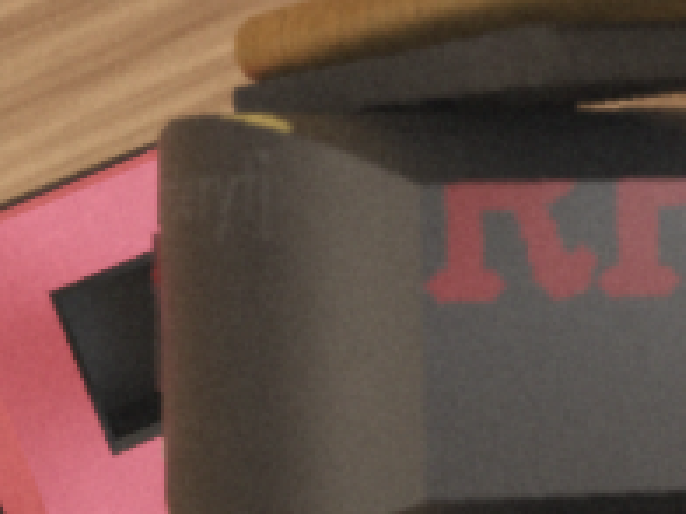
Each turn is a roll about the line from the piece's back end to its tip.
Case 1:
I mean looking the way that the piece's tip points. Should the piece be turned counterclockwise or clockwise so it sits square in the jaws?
counterclockwise
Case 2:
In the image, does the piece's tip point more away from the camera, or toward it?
away
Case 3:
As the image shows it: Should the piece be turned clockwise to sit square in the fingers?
no
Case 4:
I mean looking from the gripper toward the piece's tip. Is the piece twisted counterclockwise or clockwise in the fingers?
clockwise
